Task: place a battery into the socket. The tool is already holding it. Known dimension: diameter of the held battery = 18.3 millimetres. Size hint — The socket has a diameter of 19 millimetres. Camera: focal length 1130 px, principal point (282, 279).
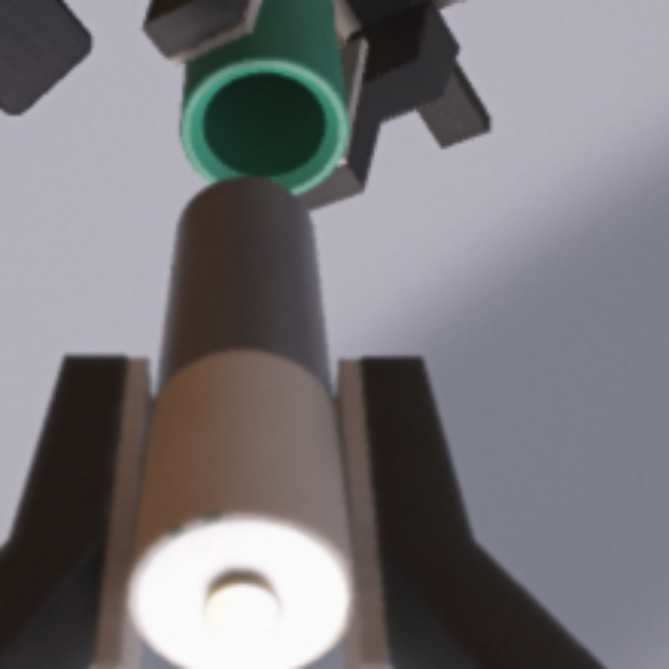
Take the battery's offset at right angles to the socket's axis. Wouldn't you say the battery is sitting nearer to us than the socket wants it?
Yes

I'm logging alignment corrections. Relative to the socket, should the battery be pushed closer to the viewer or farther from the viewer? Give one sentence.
It should be pushed farther from the viewer.

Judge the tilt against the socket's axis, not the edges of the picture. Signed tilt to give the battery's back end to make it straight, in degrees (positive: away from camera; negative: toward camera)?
+12°

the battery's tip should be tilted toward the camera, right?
yes

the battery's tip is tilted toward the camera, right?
no

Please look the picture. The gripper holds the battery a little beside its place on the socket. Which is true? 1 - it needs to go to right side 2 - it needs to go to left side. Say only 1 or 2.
1
